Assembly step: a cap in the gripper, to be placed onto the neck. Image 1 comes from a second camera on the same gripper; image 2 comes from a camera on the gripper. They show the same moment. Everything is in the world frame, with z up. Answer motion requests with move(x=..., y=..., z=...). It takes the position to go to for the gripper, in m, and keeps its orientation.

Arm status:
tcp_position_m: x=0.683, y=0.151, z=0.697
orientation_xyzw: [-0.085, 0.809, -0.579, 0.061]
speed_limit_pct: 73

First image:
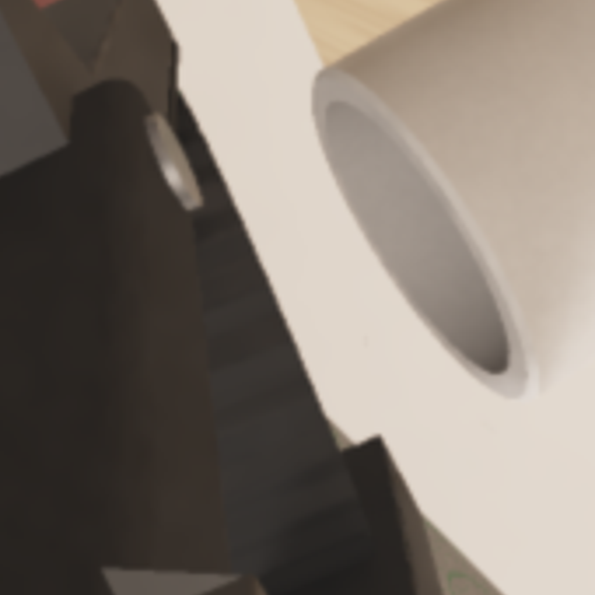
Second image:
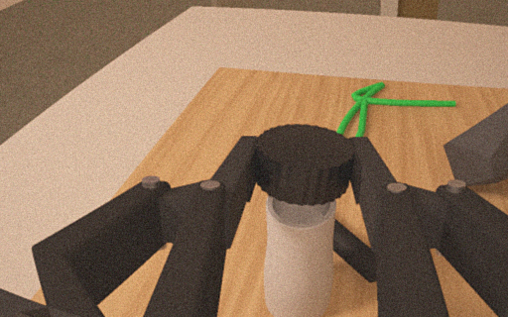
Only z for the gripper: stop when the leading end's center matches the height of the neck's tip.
move(x=0.683, y=0.151, z=0.686)

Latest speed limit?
73%
